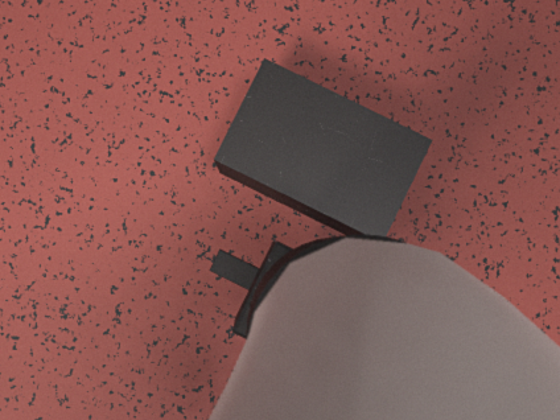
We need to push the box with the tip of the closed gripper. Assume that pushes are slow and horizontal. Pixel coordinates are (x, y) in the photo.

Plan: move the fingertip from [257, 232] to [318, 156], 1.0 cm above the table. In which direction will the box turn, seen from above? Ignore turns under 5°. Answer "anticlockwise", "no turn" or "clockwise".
no turn
